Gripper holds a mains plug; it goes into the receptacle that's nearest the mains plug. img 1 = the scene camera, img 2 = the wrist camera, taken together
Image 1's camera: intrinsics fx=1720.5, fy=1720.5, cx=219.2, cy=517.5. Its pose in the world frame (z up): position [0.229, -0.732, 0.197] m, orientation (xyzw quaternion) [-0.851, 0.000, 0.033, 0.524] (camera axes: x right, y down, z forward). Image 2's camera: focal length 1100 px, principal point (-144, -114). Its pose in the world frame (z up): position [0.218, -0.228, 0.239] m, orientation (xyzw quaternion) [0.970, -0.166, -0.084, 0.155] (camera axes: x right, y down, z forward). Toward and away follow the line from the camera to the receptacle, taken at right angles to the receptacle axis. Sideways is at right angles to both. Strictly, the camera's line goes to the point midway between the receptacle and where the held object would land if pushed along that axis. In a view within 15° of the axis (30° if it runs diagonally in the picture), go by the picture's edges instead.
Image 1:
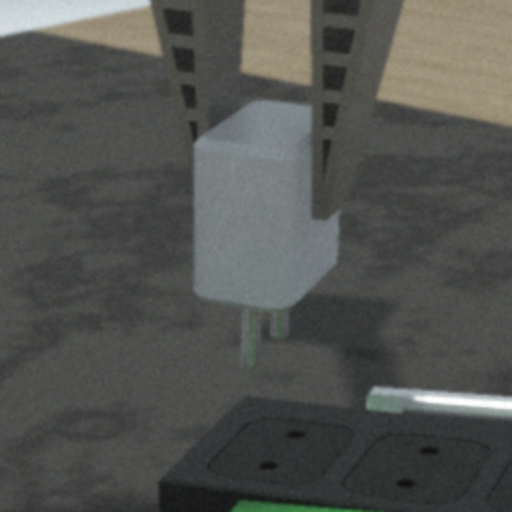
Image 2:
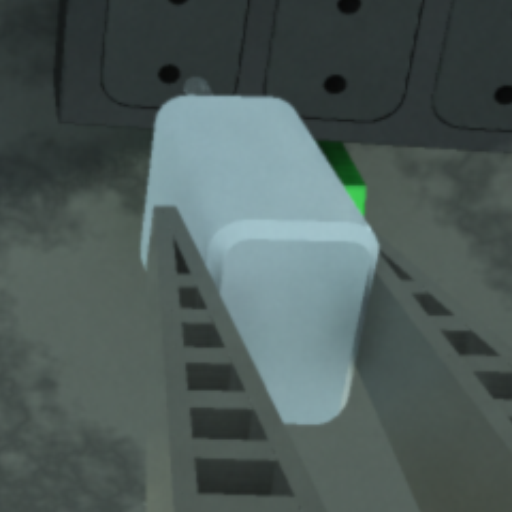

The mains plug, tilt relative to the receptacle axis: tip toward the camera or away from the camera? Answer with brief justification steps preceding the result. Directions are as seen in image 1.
If it were straight, the mains plug would be seen about 69° from end-on
It's seen about 66° from end-on
Its back end leans 69 - 66 = 3° toward the camera, so its tip points away from the camera
=> Away
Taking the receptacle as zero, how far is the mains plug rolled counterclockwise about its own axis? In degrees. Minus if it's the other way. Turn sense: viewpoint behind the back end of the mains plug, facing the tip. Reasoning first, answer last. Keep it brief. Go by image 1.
Across its tip, its midline runs from (256, 349) to (272, 352)
Matched to the receptacle, that would run from (256, 349) to (272, 352)
So it's rolled about 0°
=> 0
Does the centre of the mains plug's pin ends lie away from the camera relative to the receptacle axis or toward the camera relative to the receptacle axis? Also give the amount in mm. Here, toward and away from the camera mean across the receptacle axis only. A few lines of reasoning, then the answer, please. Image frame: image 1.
Image 1: tip at (264, 351), receptacle at (282, 450)
Image 2: tip at (189, 128), receptacle at (173, 34)
Let g be the gap along the axis, d the offset away from image 1's camera, and s the offset to the right in image 1
s ≈ -3.1 mm
In image 1 it looks 23.6 mm out along the axis: 0.91 g + 0.41 d = 23.6
In image 2 it looks 17.7 mm out along the axis: 0.47 g - 0.88 d + 0.01 s = 17.7
Solving: g = 28.2 mm, d = -5.1 mm
=> 5.1 mm toward
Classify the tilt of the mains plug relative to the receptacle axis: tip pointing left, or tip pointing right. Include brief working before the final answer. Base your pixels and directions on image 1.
Tip at (264, 351)
50 mm back along its center line: (270, 144)
If it were straight, that would be at (254, 142)
The difference has a component of 15.5 px right
At about 4.48 px/mm, that's 15.5 / 4.48 = 3.5 mm
Its back end leans asin(3.5 / 50) = 4° that way, so its tip points left
=> Left
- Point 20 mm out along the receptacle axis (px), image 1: (278, 374)
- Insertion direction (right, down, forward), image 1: [0.06, 0.89, 0.45]
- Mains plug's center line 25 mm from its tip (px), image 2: (226, 208)
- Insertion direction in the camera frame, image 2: [0.11, -0.33, 0.94]
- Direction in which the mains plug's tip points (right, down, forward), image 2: [0.03, -0.34, 0.94]
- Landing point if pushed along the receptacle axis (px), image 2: (166, 58)
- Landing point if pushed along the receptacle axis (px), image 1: (269, 459)
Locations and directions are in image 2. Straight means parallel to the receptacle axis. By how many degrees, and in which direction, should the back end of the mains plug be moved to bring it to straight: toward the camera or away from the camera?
3°, toward the camera
